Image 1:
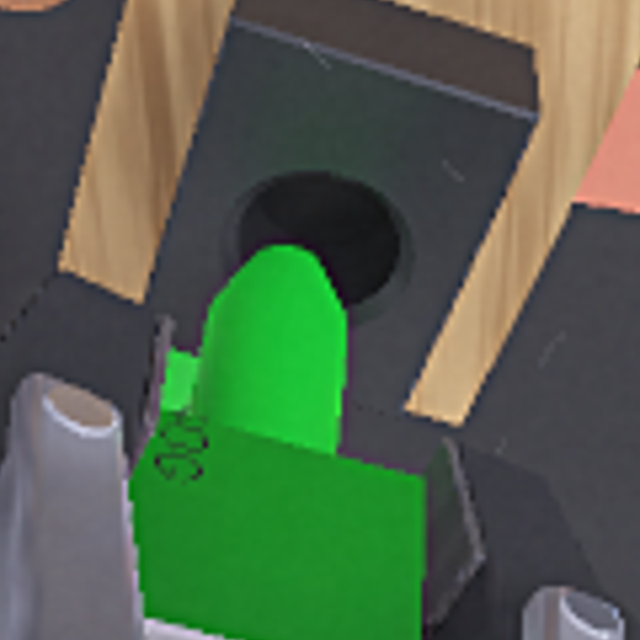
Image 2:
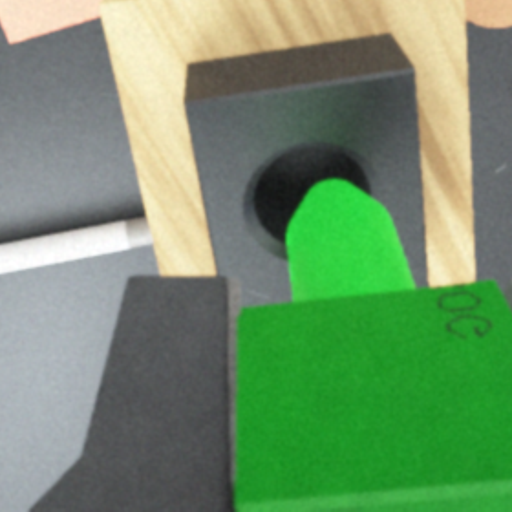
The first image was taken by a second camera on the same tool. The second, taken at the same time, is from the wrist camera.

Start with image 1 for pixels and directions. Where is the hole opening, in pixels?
(316, 254)
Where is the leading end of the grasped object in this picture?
(285, 276)
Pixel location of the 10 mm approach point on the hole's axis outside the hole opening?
(306, 312)
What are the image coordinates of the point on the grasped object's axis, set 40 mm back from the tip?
(238, 580)
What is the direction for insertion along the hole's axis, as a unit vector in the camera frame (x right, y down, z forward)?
[0.13, -0.45, 0.88]
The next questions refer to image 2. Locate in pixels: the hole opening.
(313, 205)
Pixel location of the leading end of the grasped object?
(333, 204)
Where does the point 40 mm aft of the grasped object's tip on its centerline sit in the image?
(385, 439)
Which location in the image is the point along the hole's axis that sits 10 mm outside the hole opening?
(323, 246)
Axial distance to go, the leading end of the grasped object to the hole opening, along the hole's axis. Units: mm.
3.1 mm
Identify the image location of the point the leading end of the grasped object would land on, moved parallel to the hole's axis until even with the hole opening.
(329, 193)
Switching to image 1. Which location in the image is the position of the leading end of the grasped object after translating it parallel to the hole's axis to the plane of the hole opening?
(288, 258)
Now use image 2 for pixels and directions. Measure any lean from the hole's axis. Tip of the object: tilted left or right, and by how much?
Right by 2°
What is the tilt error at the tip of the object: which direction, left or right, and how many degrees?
Right, 2°
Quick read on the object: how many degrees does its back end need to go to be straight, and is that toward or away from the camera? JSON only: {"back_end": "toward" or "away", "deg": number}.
{"back_end": "away", "deg": 2}
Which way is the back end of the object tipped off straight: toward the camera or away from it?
The back end is tipped toward the camera.
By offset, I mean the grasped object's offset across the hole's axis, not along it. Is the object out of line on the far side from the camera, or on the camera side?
On the camera side, 1.3 mm.
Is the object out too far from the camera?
No
